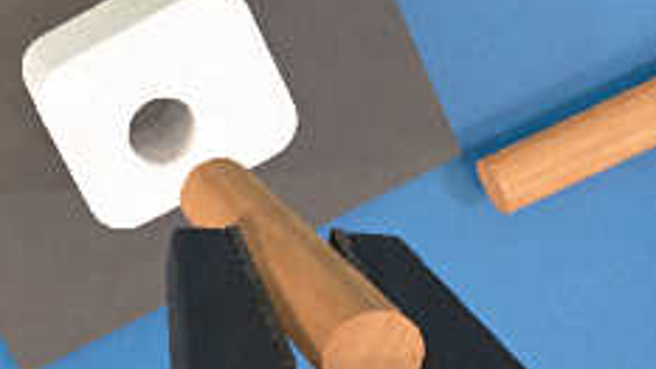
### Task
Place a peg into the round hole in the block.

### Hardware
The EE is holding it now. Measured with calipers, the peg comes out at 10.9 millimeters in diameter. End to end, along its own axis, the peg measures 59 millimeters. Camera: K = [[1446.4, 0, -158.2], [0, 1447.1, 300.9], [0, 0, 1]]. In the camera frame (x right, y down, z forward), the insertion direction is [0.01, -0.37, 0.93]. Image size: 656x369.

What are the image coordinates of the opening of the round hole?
x=164, y=133
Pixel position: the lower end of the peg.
x=217, y=193
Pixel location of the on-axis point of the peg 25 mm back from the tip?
x=272, y=251
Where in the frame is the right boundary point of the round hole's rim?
x=200, y=133
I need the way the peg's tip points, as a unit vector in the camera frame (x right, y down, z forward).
[-0.04, -0.37, 0.93]
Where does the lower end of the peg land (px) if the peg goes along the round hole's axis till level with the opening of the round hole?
x=179, y=144
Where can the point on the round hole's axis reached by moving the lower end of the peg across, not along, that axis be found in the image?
x=201, y=181
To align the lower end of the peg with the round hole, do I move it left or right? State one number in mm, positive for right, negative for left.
-3
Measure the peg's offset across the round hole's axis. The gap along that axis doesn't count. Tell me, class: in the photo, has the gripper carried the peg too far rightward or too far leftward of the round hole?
It has carried it too far rightward.
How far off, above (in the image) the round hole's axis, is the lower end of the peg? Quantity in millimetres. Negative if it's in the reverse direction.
-2
